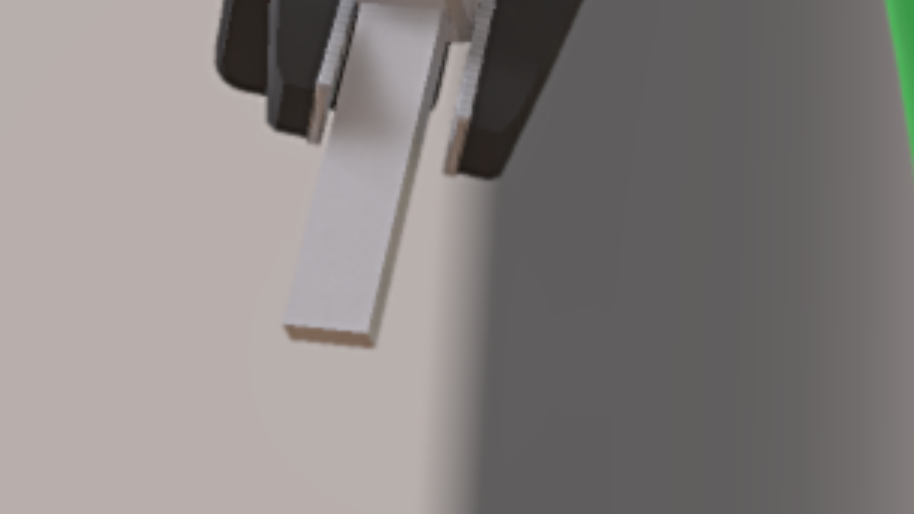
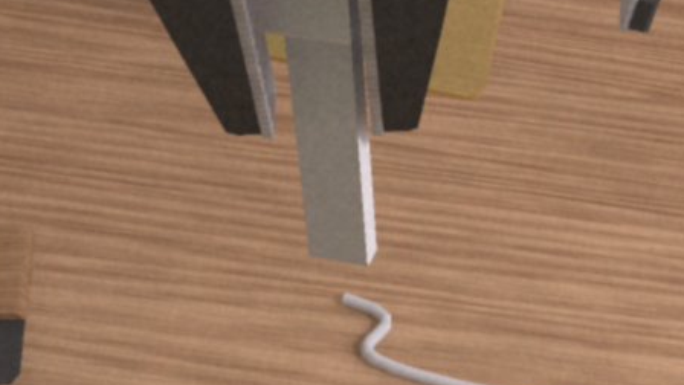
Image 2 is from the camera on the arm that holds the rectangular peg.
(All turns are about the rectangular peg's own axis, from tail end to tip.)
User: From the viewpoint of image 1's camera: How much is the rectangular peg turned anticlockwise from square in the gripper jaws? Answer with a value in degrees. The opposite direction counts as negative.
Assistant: 18
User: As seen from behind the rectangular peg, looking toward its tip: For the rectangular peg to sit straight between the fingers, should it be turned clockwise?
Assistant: no
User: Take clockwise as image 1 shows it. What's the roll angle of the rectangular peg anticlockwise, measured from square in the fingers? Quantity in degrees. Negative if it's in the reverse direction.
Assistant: 18
